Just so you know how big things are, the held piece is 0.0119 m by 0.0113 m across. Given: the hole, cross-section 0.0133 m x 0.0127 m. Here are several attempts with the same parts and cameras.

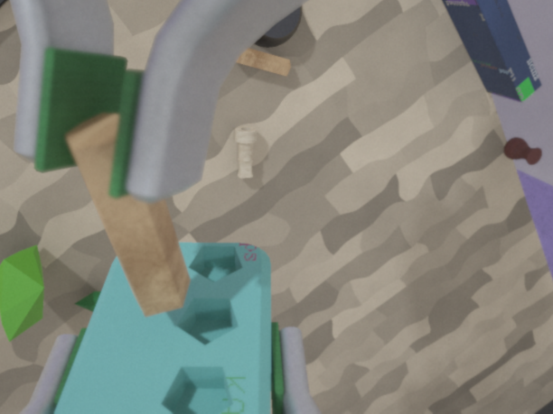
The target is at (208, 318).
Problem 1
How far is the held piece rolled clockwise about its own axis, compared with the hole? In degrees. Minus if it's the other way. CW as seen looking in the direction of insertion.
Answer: 22
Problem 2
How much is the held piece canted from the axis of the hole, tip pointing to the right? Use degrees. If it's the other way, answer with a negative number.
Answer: 7
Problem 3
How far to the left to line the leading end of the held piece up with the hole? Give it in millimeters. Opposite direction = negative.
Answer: -8.7
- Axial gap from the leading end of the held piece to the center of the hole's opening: 8.8 mm

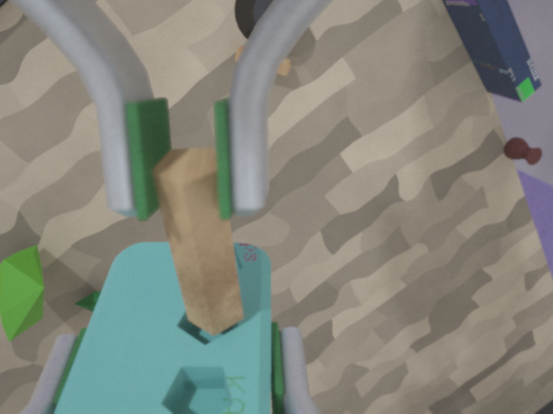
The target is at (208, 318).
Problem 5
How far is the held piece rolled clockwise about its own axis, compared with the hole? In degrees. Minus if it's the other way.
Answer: 0
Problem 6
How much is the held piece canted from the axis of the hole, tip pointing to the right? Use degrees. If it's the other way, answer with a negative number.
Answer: 4
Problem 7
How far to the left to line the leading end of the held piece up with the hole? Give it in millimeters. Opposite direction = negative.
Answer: 1.9
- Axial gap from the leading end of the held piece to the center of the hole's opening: 1.7 mm

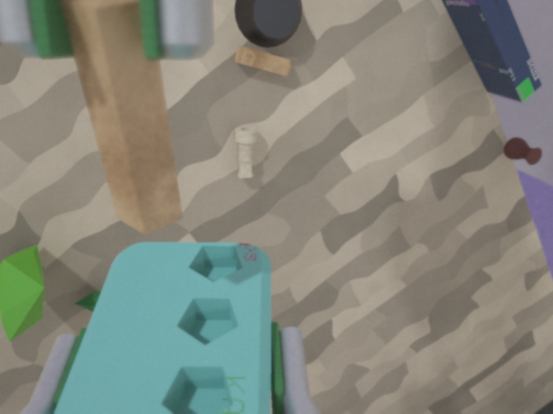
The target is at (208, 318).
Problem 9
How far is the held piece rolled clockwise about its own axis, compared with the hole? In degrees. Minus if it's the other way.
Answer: 0
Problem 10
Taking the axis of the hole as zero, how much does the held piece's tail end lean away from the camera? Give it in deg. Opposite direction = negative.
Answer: -2
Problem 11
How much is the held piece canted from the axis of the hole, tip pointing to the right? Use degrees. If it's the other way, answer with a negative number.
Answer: 1
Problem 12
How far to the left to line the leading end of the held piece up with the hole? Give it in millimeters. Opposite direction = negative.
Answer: -8.1
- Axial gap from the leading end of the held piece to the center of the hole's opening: 28.5 mm

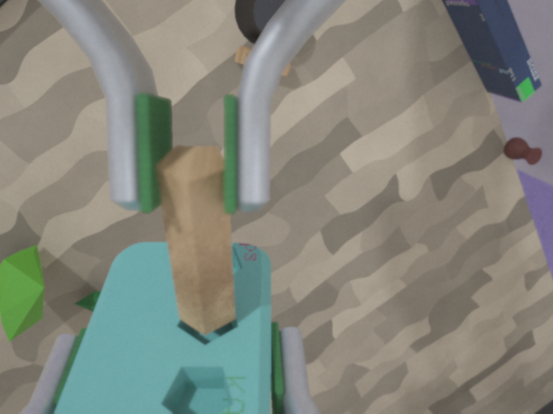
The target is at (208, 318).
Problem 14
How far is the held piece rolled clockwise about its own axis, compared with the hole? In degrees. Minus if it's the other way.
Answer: 0
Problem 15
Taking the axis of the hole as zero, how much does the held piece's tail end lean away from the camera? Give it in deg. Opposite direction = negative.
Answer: 0
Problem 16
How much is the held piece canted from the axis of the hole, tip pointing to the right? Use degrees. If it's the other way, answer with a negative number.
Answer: 0
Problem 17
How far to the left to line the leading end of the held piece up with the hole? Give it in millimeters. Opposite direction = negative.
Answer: 0.1
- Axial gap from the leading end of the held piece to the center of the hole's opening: 2.1 mm

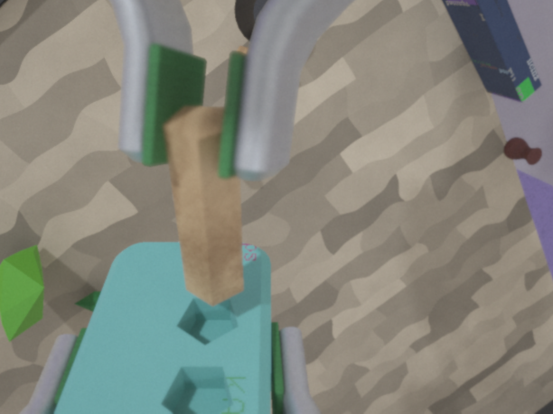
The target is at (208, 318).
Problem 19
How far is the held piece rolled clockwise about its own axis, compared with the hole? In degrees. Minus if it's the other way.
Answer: 0
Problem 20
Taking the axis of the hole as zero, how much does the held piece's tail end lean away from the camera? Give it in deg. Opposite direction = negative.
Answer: 0
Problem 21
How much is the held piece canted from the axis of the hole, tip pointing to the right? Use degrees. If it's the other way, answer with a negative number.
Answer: 0
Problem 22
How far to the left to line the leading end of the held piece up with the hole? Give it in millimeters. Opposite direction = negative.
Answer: 2.2
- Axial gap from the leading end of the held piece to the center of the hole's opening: 8.7 mm

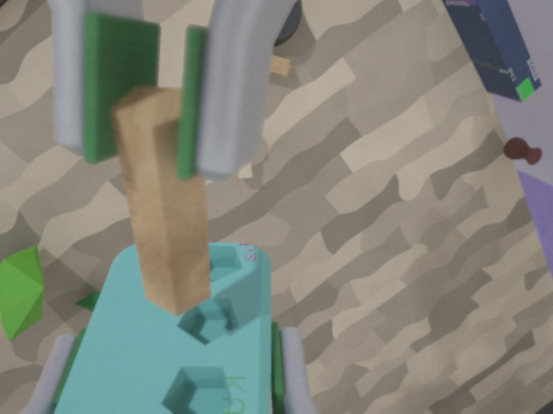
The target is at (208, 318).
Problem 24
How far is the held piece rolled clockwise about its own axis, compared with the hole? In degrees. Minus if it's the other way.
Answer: -4
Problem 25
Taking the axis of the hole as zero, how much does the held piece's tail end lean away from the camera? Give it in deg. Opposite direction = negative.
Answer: -2
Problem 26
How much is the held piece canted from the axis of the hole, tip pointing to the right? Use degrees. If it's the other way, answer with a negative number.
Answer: -1
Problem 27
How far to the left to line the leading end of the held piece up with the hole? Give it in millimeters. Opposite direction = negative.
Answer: -4.9
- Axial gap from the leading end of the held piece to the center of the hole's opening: 16.2 mm

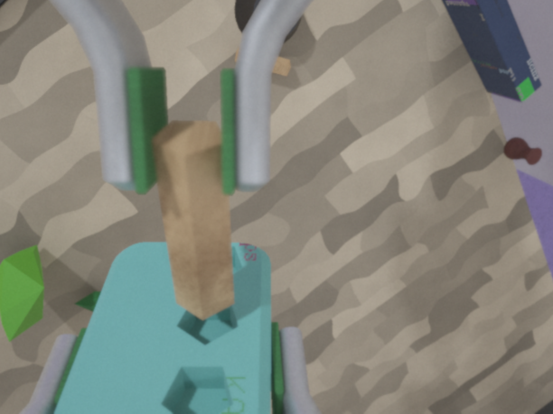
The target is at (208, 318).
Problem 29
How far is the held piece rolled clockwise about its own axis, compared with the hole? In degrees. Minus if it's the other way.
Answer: 0
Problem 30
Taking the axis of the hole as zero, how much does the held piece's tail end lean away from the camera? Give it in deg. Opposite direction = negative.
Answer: 0
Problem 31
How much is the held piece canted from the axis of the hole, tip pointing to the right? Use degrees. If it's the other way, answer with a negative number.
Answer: 0
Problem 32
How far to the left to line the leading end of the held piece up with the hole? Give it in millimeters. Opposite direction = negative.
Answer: 0.0
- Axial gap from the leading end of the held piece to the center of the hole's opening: 7.1 mm

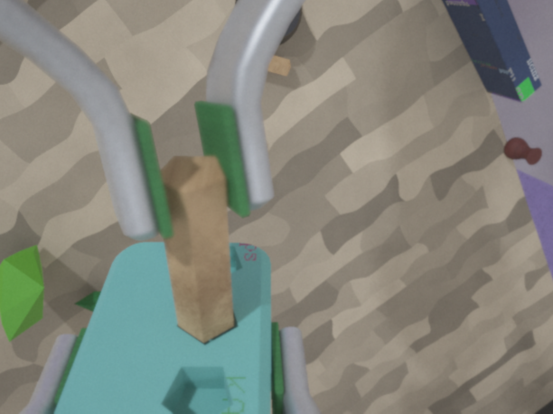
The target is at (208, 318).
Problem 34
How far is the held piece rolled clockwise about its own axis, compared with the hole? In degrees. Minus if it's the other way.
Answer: 0
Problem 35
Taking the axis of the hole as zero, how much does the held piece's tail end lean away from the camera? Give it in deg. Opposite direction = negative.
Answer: 0
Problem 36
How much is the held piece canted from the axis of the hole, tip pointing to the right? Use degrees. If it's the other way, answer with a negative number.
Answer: 0
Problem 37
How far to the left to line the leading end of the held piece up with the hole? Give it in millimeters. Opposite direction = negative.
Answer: -0.4
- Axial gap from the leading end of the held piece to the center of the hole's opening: 0.2 mm
